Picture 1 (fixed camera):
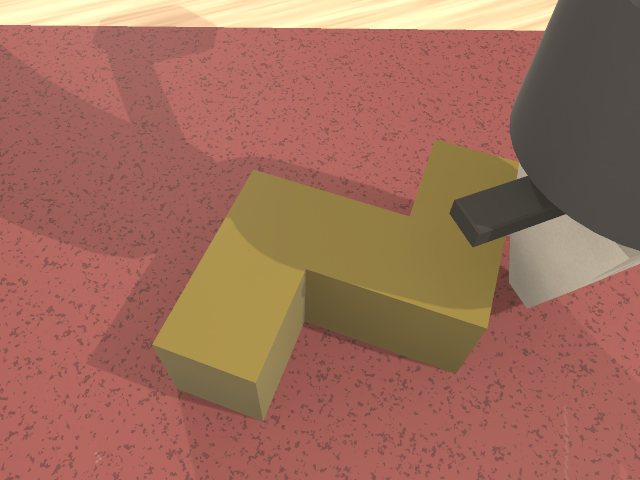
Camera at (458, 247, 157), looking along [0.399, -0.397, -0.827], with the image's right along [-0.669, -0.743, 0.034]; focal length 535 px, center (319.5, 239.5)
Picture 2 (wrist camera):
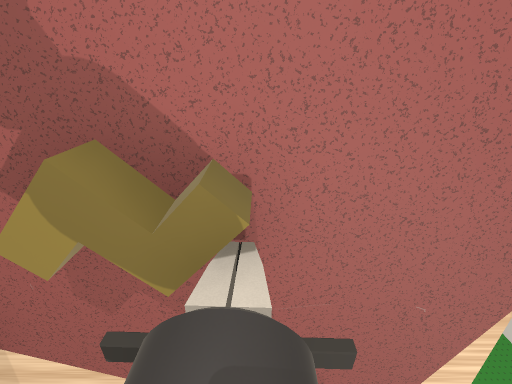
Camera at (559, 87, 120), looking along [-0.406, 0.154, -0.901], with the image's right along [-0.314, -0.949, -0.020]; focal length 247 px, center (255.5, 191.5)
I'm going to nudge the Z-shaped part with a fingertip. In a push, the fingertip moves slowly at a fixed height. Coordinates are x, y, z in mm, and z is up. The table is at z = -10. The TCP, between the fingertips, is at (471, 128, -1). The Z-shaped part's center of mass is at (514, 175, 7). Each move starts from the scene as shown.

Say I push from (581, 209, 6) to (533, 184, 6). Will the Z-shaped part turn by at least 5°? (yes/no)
no

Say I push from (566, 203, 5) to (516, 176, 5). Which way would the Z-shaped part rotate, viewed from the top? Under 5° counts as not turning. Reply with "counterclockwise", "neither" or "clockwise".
neither

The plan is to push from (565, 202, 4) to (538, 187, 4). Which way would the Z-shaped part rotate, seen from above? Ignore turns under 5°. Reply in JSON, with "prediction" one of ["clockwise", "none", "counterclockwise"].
{"prediction": "none"}

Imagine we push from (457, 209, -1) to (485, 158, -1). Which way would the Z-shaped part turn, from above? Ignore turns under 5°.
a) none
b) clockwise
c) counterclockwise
c

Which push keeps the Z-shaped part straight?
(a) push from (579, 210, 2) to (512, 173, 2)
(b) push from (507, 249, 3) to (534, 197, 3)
(a)
